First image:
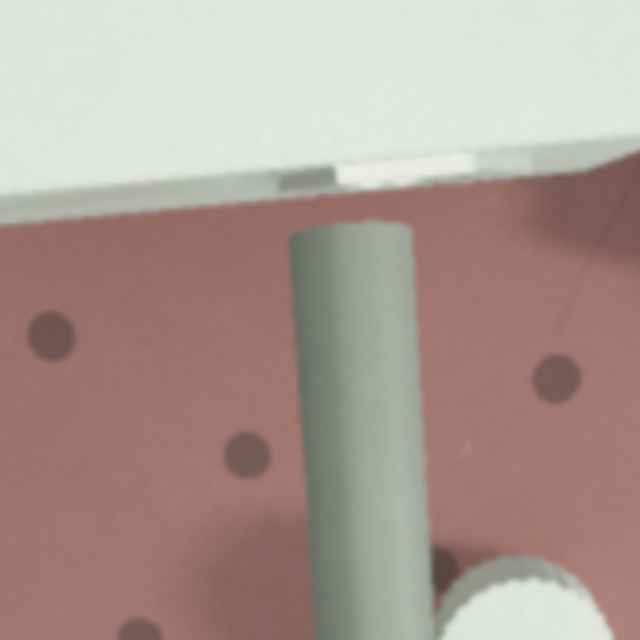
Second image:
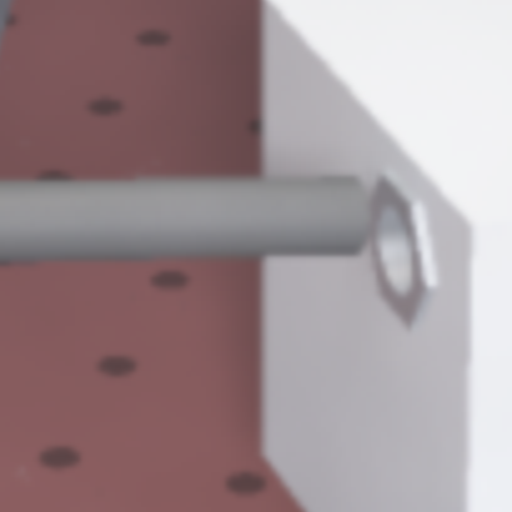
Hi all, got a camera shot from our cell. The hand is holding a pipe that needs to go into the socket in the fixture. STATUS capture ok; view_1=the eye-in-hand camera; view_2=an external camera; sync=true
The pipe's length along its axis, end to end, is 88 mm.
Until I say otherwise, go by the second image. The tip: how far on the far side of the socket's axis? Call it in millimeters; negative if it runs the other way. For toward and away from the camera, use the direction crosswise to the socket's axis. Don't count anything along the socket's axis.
2.5

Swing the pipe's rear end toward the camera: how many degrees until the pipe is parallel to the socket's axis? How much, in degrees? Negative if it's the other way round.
-4

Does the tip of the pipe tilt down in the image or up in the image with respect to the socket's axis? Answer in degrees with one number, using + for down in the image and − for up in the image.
8

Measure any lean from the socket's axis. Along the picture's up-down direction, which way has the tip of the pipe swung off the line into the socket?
Downward

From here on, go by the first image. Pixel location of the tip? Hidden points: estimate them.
(349, 233)

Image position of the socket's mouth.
(404, 181)

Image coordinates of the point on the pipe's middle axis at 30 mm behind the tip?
(372, 600)

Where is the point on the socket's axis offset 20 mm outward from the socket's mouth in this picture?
(421, 426)

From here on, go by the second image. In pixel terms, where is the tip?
(354, 215)

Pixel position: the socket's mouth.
(395, 250)

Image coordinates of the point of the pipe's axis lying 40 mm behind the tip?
(58, 221)

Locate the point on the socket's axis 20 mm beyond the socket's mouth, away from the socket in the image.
(249, 277)

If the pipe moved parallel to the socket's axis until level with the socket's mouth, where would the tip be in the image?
(381, 211)

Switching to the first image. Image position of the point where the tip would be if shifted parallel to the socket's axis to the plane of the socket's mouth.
(345, 185)
